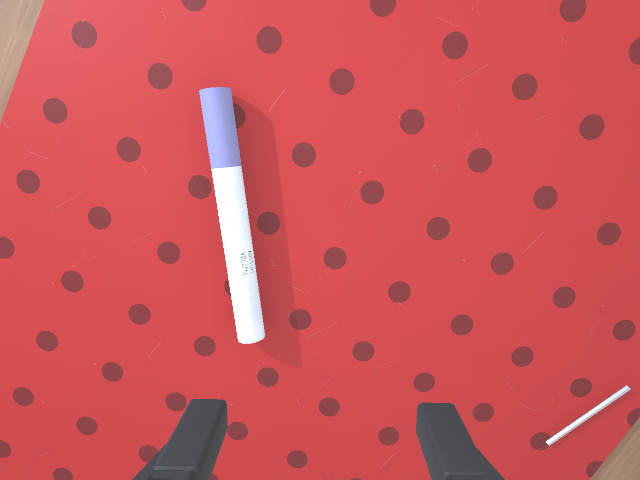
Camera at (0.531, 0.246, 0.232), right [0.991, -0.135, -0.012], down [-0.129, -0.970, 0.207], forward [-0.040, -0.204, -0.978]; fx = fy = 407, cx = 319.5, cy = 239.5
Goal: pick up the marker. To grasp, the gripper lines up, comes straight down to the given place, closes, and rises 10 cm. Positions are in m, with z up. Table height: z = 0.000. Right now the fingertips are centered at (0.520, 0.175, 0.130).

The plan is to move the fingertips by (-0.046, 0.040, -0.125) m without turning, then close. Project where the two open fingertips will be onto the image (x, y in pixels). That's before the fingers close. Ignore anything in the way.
(186, 223) and (280, 224)

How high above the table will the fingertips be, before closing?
0.006 m

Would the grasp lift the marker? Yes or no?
Yes
